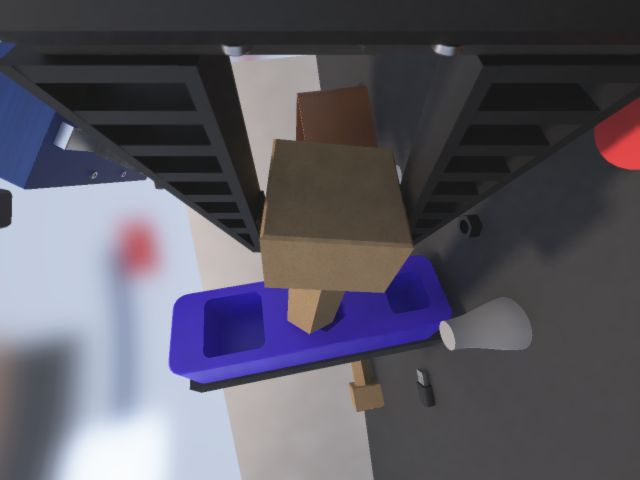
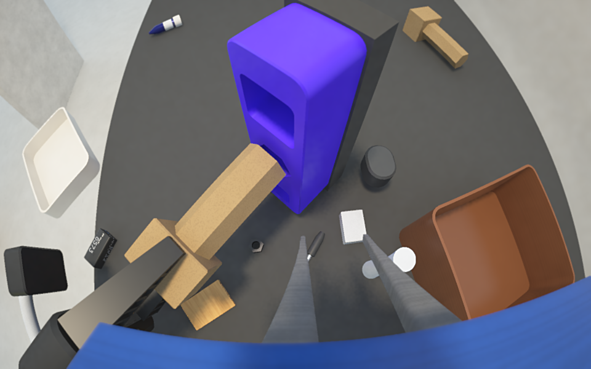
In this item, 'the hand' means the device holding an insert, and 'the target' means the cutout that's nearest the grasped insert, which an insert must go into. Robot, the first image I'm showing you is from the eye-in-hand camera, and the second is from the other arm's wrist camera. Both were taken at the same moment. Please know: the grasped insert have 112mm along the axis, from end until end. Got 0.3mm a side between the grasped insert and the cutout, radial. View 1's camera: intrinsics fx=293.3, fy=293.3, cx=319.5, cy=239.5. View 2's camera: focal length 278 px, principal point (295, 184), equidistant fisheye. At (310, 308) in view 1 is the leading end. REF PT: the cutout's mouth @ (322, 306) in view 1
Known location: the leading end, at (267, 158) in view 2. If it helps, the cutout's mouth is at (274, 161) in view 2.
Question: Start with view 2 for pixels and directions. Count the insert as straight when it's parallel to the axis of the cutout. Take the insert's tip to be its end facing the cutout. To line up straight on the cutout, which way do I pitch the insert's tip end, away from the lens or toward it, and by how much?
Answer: Away from the lens, 6°

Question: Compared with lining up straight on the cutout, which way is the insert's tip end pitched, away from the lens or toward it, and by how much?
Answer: Toward the lens, 6°

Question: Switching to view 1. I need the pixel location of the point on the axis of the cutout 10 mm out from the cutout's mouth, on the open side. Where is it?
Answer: (322, 301)

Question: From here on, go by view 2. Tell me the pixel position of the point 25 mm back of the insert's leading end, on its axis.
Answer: (243, 185)

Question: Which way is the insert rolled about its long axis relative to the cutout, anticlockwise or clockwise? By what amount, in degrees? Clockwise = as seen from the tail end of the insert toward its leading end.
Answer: clockwise, 11°

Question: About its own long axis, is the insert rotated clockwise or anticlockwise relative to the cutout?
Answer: clockwise

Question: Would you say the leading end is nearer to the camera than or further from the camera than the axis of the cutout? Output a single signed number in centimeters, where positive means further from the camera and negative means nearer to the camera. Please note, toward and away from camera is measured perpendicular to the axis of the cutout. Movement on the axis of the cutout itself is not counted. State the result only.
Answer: -0.72

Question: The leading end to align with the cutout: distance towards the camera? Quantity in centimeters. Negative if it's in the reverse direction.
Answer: -0.72

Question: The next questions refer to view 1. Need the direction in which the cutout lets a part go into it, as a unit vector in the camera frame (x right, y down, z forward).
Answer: [0.00, 0.53, 0.85]

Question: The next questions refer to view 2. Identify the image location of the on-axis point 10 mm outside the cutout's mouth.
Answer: (264, 170)

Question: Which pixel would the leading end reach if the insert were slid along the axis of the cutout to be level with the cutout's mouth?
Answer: (272, 155)

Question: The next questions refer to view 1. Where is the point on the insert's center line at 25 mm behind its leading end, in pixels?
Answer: (313, 292)

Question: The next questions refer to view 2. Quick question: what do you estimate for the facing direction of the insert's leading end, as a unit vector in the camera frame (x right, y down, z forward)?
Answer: [0.66, -0.73, 0.17]

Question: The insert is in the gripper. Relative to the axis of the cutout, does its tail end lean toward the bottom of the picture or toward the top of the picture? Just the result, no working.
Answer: down

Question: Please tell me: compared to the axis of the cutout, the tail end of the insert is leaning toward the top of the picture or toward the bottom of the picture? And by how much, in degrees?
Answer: down, 4°

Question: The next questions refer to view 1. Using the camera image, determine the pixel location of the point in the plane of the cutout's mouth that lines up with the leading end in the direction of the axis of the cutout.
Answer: (310, 310)

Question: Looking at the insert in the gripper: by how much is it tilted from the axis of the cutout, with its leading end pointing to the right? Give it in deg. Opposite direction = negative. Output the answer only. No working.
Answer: -6
